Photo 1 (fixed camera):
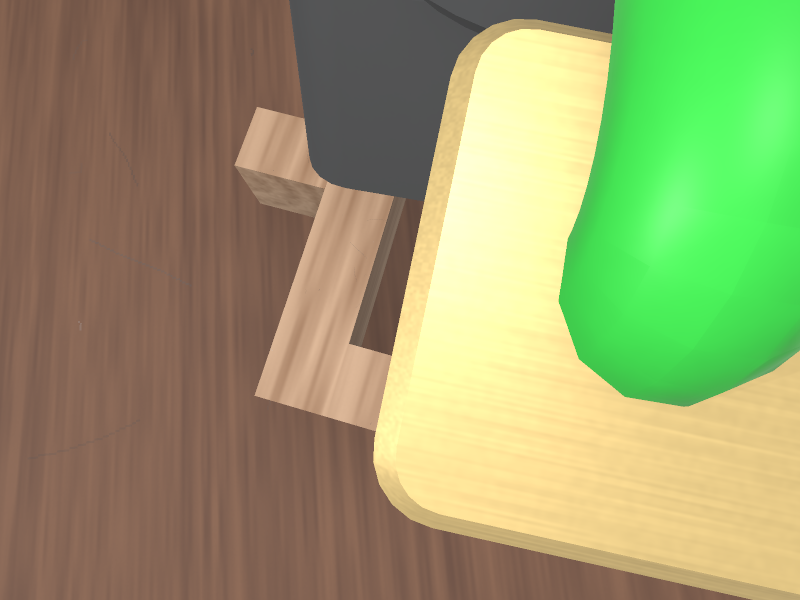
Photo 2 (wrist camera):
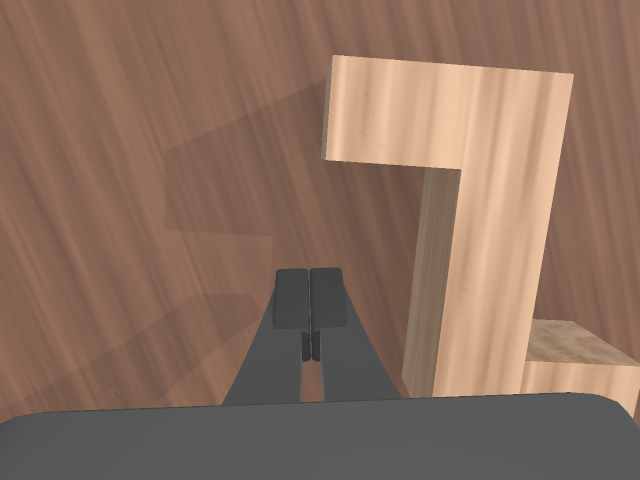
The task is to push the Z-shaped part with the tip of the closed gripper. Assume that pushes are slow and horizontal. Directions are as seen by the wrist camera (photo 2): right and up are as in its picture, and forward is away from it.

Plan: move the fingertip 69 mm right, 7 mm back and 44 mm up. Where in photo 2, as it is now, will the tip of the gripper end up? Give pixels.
[570, 116]

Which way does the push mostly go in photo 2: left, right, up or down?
right

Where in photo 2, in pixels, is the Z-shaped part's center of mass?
[471, 254]

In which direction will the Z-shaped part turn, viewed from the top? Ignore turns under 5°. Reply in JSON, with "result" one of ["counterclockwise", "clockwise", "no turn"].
{"result": "clockwise"}
